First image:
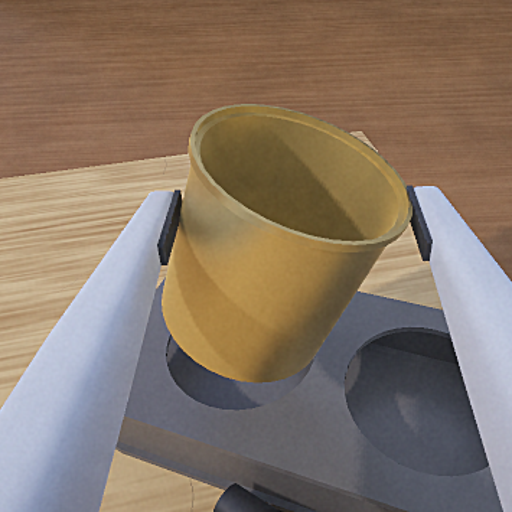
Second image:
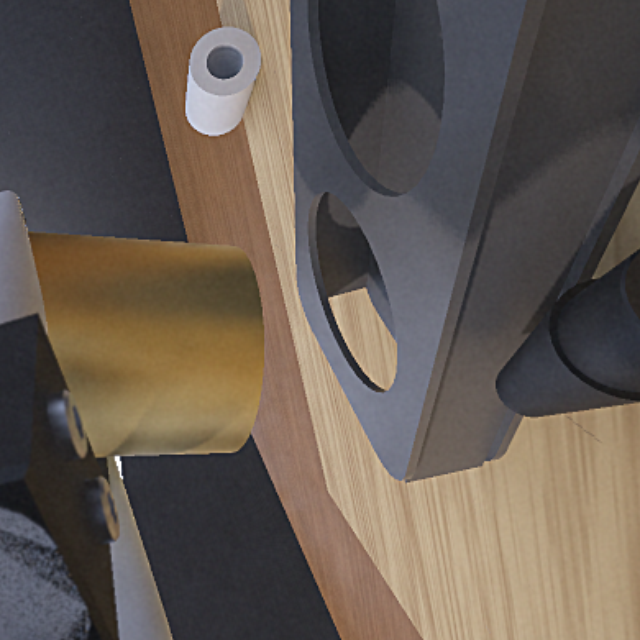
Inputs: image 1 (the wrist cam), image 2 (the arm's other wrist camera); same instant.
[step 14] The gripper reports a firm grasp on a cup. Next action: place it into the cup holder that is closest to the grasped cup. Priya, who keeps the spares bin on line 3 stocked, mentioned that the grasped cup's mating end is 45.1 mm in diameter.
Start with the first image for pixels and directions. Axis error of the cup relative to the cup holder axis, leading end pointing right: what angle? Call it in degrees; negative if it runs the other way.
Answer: -20

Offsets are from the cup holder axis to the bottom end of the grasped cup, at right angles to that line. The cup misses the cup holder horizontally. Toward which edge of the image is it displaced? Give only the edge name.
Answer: right

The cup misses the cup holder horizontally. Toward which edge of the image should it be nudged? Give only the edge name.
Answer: left

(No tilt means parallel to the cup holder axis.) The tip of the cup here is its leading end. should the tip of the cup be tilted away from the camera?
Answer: no

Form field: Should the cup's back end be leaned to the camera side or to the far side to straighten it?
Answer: The back end should be leaned 4° to the far side.

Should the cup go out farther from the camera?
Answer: Yes

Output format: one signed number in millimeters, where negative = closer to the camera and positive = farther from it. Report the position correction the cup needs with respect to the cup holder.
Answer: 16.1

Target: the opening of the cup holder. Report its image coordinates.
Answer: (241, 341)

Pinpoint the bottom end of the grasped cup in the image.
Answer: (244, 308)

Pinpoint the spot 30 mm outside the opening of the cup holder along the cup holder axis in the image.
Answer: (235, 273)

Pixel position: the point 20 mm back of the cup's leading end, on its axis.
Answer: (266, 256)

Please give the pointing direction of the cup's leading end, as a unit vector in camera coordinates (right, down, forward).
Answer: [-0.31, 0.81, 0.50]

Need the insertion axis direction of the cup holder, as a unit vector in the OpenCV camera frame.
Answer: [0.03, 0.86, 0.52]

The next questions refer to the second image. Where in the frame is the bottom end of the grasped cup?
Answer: (227, 348)

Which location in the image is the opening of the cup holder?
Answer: (346, 292)

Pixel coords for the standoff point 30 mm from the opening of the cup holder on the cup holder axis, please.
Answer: (221, 326)

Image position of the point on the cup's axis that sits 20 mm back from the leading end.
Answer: (137, 346)

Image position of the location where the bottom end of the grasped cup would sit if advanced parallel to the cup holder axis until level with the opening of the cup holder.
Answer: (375, 309)

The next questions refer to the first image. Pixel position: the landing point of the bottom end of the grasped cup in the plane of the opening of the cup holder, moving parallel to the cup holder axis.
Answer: (250, 383)

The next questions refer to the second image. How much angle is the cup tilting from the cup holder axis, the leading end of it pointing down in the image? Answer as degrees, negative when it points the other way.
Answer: +16

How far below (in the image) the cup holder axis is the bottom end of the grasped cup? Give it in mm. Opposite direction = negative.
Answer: +5.3

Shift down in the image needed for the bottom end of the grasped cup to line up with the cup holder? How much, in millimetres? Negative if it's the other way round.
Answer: -5.3
